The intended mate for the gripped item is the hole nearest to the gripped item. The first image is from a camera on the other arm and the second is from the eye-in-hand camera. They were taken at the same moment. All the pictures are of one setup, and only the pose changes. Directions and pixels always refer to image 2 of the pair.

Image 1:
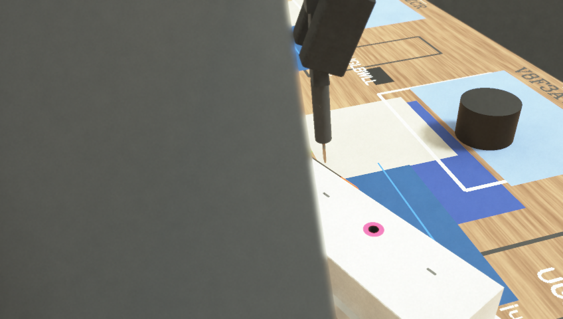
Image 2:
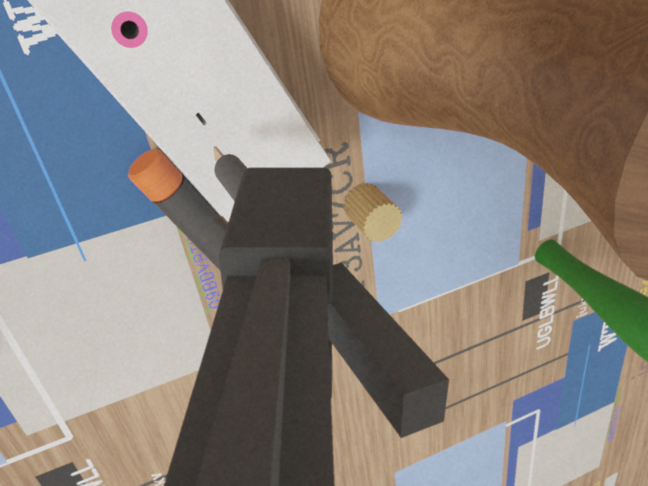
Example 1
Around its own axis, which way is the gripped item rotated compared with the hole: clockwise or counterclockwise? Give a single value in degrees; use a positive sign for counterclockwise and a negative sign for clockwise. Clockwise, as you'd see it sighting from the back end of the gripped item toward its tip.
-31
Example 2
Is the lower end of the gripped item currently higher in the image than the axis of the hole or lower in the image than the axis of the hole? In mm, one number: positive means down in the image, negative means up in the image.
3.4
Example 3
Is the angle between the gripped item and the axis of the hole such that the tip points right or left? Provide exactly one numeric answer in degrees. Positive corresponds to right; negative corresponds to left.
-2
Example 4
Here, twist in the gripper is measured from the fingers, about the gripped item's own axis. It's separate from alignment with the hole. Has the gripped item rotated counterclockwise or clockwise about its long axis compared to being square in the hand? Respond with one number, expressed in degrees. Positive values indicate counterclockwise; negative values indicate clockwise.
0
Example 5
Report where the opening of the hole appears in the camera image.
(201,119)

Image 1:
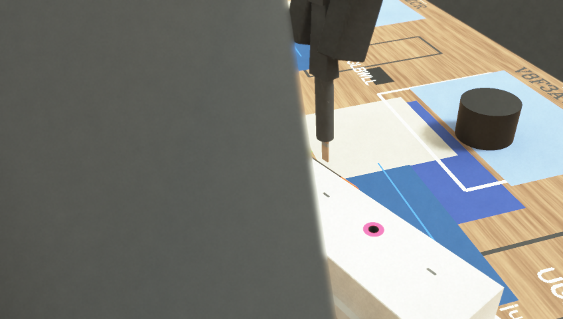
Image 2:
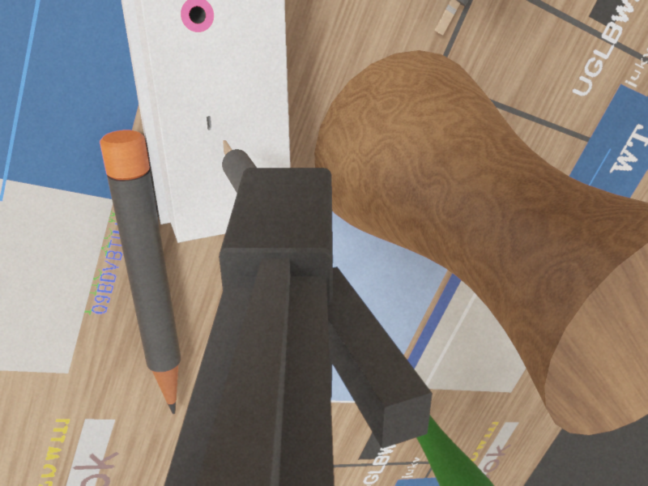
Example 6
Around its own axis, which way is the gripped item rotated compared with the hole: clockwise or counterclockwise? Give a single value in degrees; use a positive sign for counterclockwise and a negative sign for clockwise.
0
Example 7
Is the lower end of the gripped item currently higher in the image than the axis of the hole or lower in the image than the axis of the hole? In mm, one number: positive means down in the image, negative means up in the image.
0.0
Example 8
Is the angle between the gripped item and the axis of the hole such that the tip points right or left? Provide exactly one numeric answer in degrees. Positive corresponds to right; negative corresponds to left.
0
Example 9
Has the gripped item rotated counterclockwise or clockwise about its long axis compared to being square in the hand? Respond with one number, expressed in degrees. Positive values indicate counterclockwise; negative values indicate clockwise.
0
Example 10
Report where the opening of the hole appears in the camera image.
(209,123)
